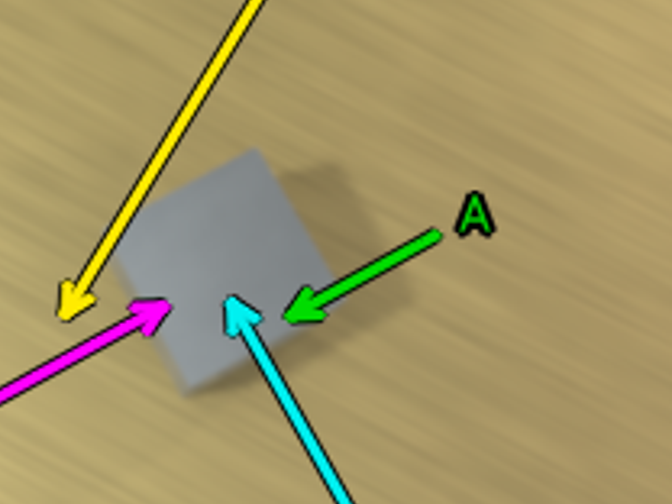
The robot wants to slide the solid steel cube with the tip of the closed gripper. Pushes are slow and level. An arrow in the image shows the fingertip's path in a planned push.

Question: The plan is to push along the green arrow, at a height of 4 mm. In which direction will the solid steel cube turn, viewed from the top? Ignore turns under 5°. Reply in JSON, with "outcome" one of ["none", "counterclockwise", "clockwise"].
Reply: {"outcome": "clockwise"}

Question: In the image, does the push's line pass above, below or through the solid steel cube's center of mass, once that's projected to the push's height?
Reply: Below it

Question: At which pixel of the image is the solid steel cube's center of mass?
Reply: [218, 277]

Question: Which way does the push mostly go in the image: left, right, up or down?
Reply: left
